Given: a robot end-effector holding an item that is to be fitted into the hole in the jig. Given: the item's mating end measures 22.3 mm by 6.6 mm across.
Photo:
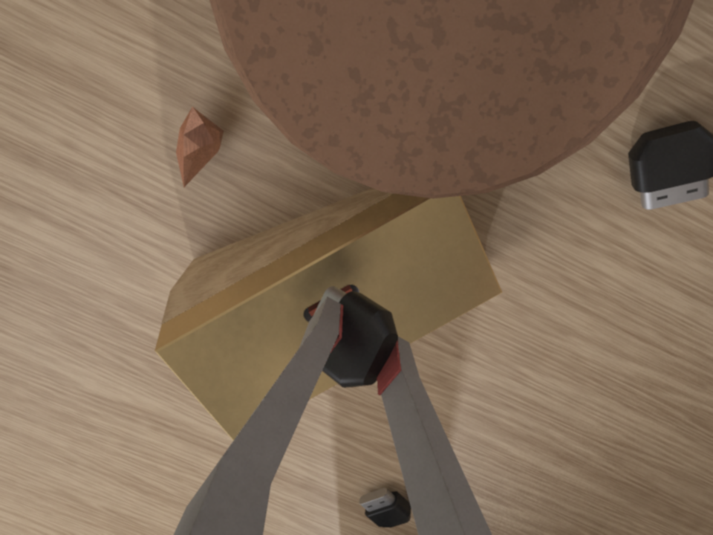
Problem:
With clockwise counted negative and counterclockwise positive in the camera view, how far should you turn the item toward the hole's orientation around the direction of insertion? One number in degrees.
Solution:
-31°

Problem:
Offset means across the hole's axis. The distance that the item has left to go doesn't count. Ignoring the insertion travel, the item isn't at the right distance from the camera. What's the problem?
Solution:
It's too close to the camera.

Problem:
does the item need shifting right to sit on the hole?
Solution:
yes

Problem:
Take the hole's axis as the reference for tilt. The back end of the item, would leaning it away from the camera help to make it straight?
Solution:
No

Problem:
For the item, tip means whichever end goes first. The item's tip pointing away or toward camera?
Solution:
toward

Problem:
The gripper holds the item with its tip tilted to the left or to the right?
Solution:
The tip is tilted to the left.
